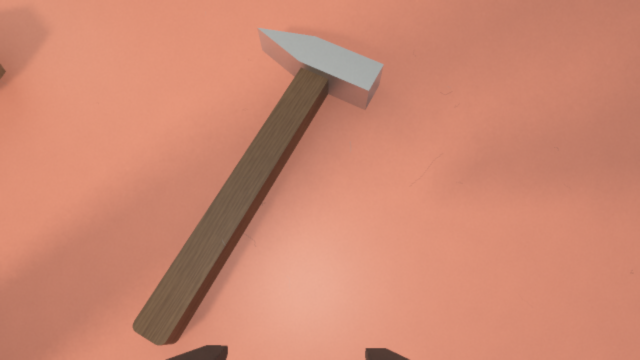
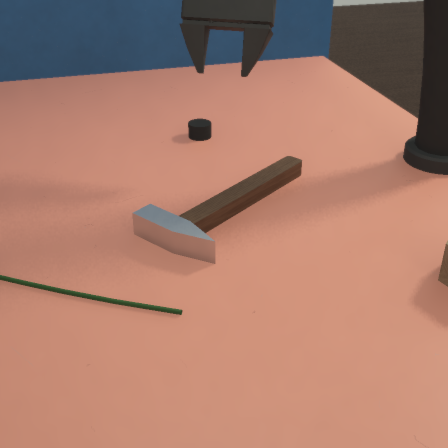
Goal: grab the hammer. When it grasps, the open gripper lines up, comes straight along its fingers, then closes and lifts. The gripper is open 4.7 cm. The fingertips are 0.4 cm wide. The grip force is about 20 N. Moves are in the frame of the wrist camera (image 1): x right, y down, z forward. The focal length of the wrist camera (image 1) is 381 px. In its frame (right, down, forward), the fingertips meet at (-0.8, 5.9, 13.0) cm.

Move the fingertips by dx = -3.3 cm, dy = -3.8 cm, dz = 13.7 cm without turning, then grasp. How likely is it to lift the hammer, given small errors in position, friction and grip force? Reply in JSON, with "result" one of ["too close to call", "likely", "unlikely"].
{"result": "unlikely"}

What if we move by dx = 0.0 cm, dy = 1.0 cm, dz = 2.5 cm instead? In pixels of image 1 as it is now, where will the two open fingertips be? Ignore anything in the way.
(242, 348) and (358, 350)

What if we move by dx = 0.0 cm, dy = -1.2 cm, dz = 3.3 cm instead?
(246, 288) and (356, 290)
